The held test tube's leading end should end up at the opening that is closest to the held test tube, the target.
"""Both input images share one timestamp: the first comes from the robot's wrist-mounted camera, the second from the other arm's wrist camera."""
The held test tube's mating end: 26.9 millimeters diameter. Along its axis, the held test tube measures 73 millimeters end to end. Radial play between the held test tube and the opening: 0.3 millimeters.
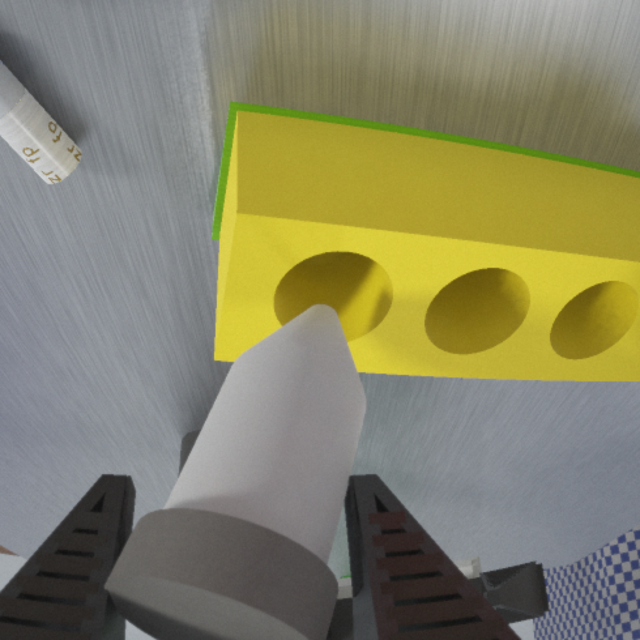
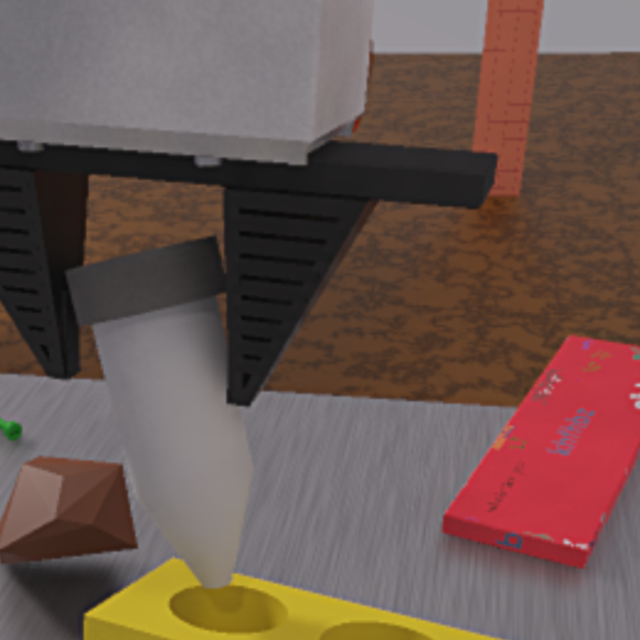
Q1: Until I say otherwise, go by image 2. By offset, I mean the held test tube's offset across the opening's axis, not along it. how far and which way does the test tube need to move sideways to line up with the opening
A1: 3 mm right
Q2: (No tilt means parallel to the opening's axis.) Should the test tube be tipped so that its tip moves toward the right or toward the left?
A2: Its tip should move toward the left.
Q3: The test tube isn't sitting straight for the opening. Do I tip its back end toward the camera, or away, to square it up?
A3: Toward
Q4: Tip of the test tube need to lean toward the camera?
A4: No
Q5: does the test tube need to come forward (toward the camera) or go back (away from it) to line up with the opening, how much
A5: forward, 1 mm
